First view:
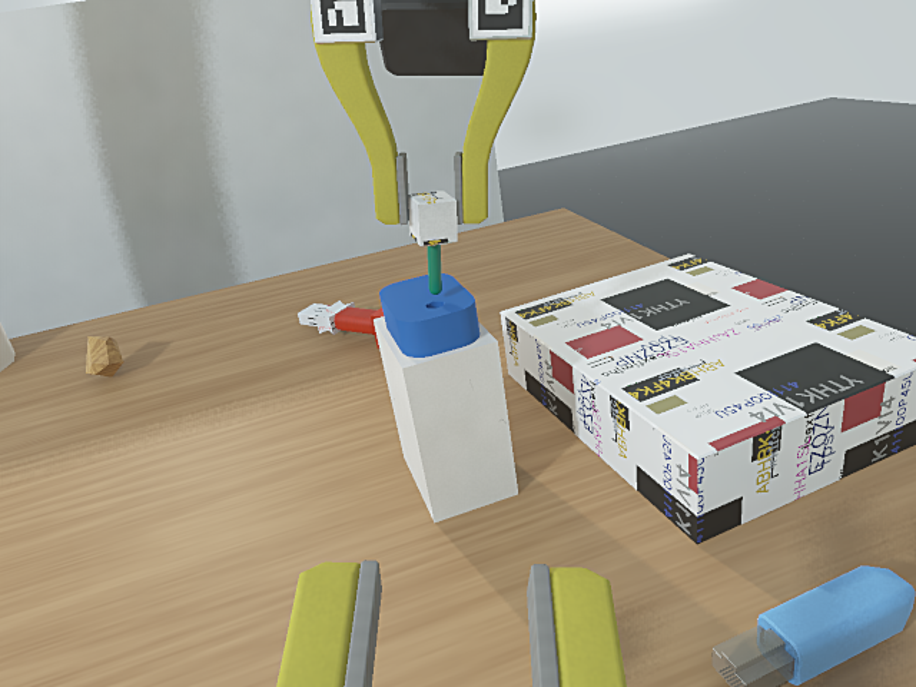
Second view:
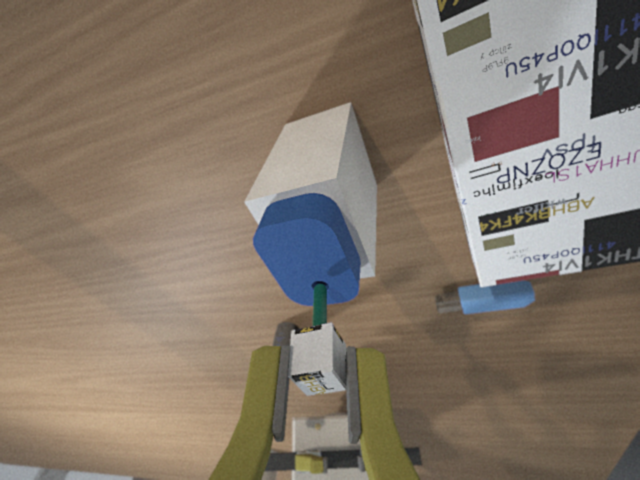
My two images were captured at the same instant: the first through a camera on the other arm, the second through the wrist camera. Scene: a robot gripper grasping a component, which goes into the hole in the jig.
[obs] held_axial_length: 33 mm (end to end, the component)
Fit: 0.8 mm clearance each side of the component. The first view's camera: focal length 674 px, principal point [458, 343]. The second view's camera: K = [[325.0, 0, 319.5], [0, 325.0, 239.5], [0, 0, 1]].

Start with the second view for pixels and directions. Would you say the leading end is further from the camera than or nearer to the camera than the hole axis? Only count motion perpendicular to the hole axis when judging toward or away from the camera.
Nearer
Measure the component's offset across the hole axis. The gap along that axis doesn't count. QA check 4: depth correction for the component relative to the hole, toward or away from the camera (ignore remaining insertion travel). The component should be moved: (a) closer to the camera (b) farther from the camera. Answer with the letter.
b
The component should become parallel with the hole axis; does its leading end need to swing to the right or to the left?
Right
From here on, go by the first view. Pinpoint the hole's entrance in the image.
[435, 304]
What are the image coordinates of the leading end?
[435, 294]
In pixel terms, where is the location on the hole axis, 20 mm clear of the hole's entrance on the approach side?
[424, 247]
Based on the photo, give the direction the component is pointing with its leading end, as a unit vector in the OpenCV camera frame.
[0.02, 0.89, 0.45]
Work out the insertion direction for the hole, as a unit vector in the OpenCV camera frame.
[0.15, 0.89, 0.44]
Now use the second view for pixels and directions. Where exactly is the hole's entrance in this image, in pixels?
[320, 286]
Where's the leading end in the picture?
[320, 285]
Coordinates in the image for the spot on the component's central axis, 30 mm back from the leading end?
[318, 373]
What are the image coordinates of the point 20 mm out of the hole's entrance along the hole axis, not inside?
[311, 338]
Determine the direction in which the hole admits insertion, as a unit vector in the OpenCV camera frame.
[0.14, -0.67, 0.73]
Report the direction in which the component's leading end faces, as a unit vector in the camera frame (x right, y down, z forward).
[0.02, -0.68, 0.74]
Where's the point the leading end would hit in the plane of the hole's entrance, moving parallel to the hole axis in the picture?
[321, 280]
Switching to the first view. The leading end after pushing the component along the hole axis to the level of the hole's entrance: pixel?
[436, 300]
